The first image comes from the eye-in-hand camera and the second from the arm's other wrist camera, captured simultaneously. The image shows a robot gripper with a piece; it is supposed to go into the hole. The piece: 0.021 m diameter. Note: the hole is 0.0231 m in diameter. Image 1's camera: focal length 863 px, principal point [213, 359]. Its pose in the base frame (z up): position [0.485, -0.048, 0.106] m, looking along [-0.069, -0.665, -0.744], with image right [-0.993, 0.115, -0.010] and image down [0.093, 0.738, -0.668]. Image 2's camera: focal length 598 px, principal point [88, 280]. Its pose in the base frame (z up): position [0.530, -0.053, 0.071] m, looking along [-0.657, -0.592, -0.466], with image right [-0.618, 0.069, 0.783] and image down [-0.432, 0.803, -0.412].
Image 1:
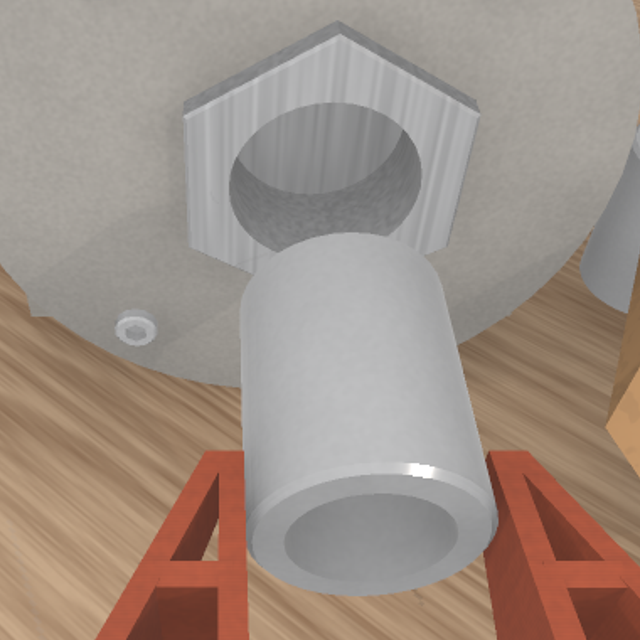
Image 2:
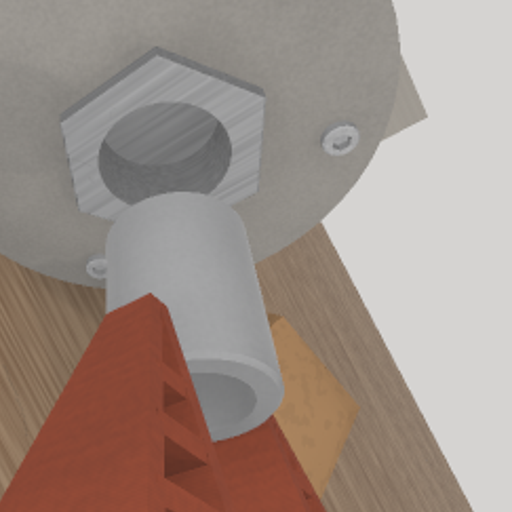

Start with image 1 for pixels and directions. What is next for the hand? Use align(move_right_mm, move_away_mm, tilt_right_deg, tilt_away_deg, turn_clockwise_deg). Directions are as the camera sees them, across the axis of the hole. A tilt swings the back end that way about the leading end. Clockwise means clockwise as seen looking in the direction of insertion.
align(0.0, 0.0, 0, 0, 0)
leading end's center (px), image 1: [340, 310]
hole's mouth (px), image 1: [324, 187]
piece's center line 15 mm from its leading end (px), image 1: [355, 424]
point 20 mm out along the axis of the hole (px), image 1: [339, 303]
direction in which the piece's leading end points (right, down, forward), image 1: [0.01, -0.74, 0.67]
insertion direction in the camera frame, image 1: [0.01, -0.74, 0.67]
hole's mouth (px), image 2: [164, 160]
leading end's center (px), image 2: [175, 245]
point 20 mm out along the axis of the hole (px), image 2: [174, 241]
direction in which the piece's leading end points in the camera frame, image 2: [0.01, -0.74, 0.67]
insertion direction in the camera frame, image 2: [0.01, -0.74, 0.67]
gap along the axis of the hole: 2.1 cm
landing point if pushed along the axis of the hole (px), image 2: [164, 160]
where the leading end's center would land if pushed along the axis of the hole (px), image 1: [324, 187]
